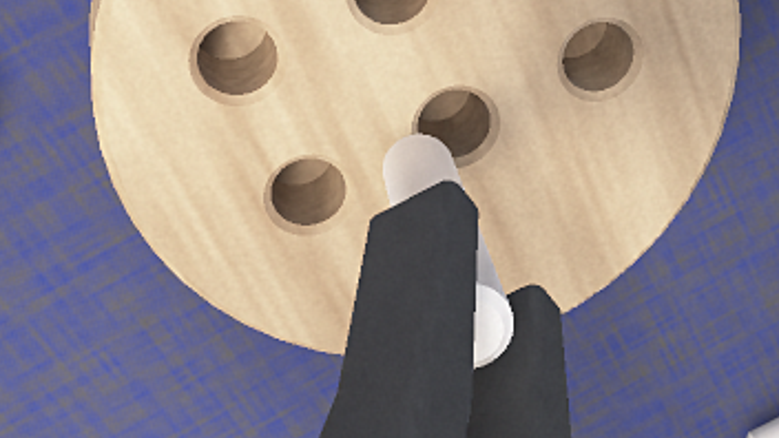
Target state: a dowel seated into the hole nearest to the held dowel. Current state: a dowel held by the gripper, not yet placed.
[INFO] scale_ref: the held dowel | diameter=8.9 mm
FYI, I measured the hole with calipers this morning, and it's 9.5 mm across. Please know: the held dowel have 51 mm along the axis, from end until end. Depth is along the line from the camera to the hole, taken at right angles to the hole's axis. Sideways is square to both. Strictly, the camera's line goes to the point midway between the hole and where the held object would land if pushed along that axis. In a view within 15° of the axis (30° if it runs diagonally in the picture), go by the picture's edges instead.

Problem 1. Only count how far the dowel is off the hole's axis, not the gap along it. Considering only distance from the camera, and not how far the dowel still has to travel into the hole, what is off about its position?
It is too far from the camera

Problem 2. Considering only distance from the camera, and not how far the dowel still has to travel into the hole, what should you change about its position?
Move it closer to the camera

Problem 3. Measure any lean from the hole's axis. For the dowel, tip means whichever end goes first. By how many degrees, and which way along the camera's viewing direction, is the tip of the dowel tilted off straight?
10.0° away from the camera

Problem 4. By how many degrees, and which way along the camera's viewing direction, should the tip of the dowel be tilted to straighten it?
10.0° toward the camera

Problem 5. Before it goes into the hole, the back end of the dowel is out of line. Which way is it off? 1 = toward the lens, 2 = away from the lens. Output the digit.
1

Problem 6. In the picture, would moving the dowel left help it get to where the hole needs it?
No
